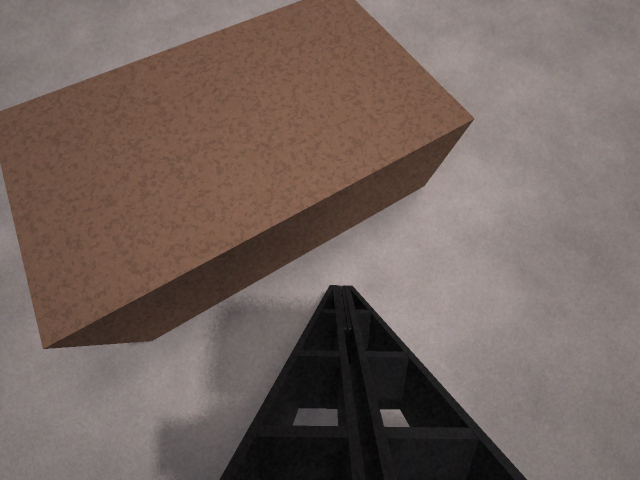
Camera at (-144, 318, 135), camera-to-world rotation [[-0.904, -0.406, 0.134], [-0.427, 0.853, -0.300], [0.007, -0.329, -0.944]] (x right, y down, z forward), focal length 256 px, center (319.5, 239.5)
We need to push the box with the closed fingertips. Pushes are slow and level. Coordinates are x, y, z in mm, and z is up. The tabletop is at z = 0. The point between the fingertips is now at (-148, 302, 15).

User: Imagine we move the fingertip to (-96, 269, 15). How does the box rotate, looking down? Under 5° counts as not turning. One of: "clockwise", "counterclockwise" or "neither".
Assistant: neither

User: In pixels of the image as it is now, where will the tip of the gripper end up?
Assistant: (275, 197)
